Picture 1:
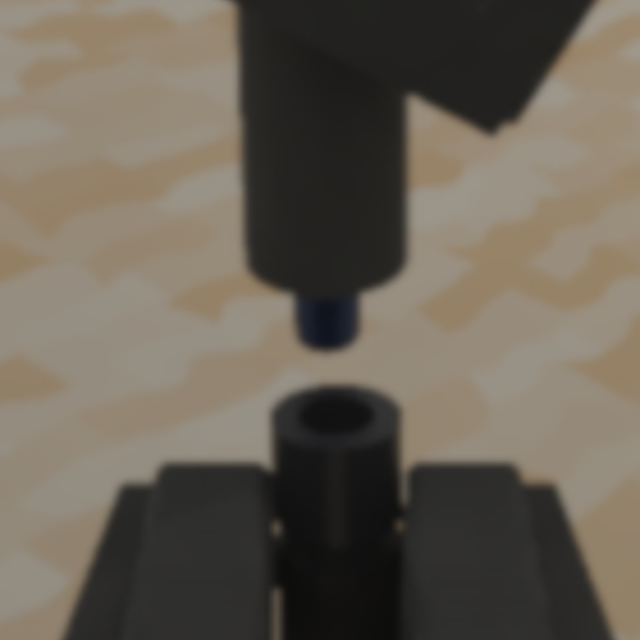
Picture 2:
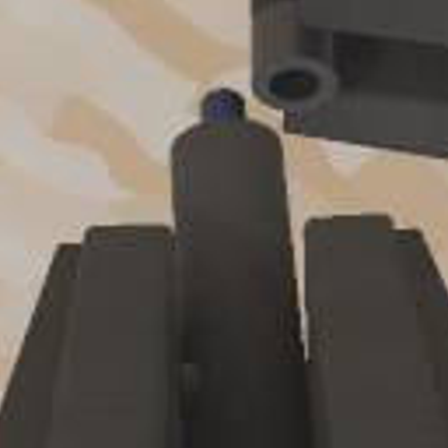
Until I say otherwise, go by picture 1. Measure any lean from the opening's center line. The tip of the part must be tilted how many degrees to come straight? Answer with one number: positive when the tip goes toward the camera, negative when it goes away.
+4°
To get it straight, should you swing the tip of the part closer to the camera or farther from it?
closer
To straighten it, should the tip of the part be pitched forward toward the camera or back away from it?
The tip should be pitched forward toward the camera.
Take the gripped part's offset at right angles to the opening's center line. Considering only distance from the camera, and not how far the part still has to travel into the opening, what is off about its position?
It is too far from the camera
